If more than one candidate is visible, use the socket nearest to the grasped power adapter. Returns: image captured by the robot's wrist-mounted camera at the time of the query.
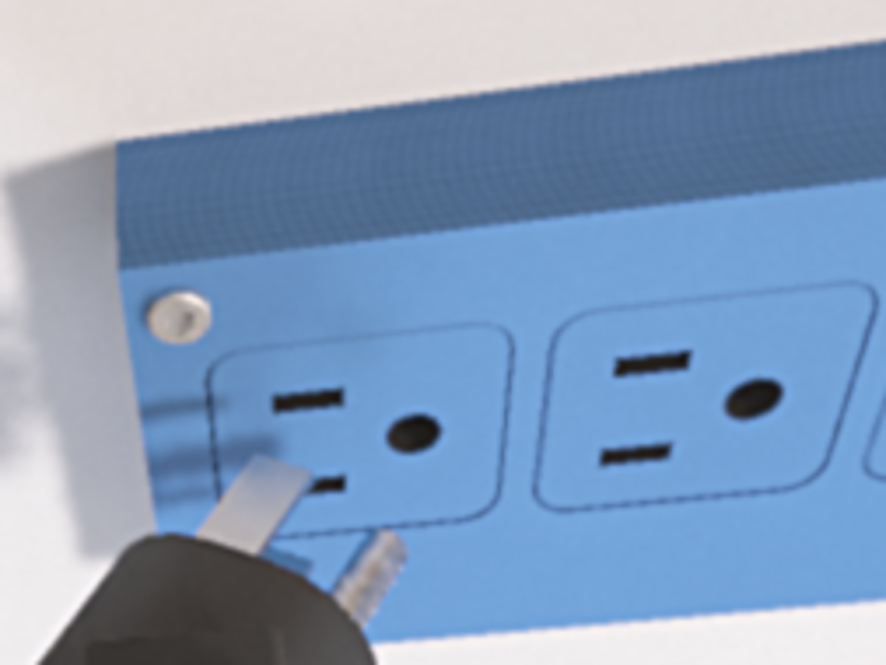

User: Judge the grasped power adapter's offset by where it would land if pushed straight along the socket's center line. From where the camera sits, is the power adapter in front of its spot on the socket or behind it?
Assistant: in front
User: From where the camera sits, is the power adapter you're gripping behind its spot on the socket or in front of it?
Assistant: In front
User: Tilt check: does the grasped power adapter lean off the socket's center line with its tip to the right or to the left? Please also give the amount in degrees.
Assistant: right, 31°
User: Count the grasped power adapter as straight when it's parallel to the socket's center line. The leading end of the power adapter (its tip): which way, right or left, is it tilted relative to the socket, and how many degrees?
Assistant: Right, 31°
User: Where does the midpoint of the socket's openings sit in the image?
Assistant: (358, 440)
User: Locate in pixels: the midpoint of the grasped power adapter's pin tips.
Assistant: (333, 526)
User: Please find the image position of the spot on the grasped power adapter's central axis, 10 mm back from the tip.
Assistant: (288, 592)
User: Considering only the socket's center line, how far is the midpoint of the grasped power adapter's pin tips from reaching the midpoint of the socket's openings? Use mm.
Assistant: 14.8 mm
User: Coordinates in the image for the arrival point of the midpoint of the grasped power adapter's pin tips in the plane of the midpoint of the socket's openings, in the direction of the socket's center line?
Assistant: (319, 425)
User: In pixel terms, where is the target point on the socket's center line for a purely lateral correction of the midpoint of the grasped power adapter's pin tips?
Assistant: (374, 540)
